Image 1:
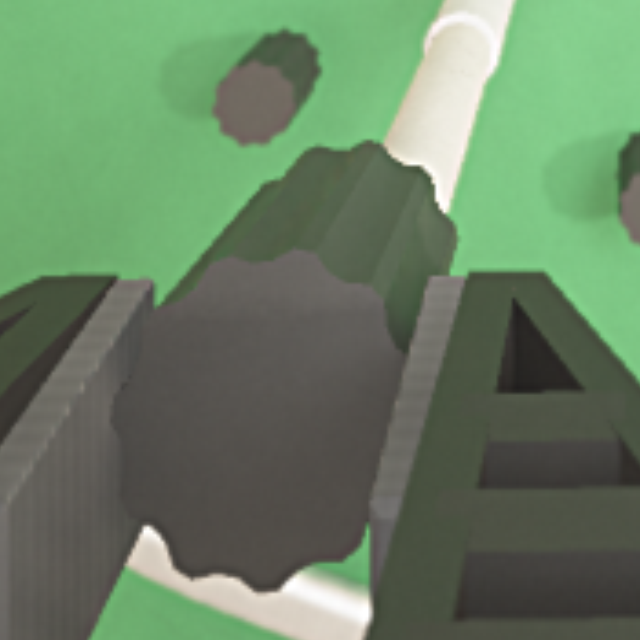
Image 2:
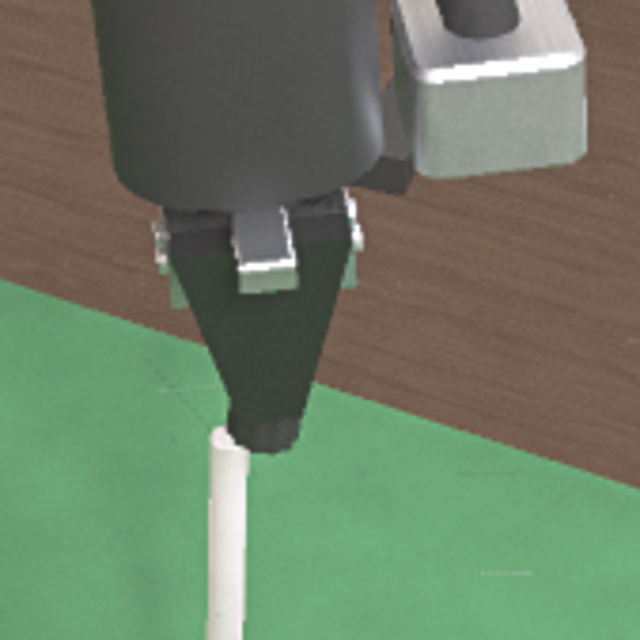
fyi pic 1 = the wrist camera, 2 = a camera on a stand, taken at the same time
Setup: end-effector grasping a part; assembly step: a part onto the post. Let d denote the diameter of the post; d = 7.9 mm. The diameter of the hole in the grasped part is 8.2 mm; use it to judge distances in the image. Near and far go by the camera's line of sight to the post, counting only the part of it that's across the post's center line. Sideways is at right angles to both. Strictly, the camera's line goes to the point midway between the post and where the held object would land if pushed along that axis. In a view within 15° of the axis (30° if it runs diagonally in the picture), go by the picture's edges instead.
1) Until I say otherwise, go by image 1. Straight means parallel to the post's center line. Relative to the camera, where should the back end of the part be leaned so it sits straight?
Away from the camera
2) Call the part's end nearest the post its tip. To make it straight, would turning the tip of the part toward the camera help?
Yes
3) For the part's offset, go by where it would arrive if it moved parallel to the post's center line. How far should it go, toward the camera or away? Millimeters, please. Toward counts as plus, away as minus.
-6.3 mm
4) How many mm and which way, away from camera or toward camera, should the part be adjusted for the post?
6.3 mm away from the camera.
